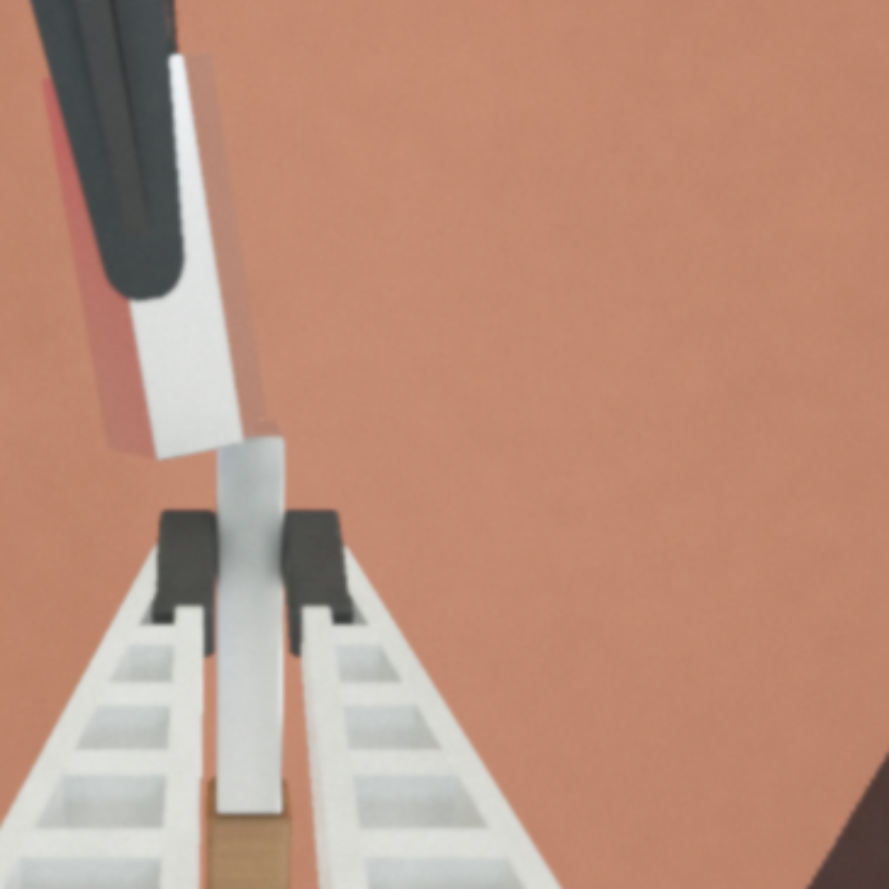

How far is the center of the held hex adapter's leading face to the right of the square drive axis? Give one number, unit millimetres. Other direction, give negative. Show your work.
Leading end at (188, 432), square drive at (249, 428)
Gap along the axis ≈ 1.8 mm
Pushed straight on, it lands at (188, 445)
Its miss has a component of 61.0 px to the left
Scale that way ≈ 7.25 px/mm
Offset = 61.0 / 7.25 = 8.4 mm
Answer: -8.4
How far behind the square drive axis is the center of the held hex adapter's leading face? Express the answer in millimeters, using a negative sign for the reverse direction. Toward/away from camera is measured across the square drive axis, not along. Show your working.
Leading end at (188, 432), square drive at (249, 428)
Gap along the axis ≈ 1.8 mm
Pushed straight on, it lands at (188, 445)
Its miss has a component of 17.2 px toward the viewer
Scale that way ≈ 2.08 px/mm
Offset = 17.2 / 2.08 = 8.3 mm
Answer: -8.3
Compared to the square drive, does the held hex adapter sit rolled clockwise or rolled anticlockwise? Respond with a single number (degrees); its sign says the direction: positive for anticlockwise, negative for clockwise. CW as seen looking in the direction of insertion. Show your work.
Across its leading end, its midline runs from (113, 448) to (262, 417)
Matched to the square drive, that would run from (113, 444) to (264, 421)
So it's rolled about 11° anticlockwise
Answer: 11
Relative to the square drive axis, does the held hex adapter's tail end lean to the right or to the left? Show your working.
Leading end at (188, 432)
10 mm back along its center line: (176, 361)
If it were straight, that would be at (188, 359)
The difference has a component of 11.7 px to the left
At about 7.54 px/mm, that's 11.7 / 7.54 = 1.6 mm
Its tail end leans asin(1.6 / 10) = 9° that way, so its leading end points to the right
Answer: Left
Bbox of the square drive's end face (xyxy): [220, 420, 280, 436]
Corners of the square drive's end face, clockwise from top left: (220, 420), (277, 420), (280, 436), (220, 436)
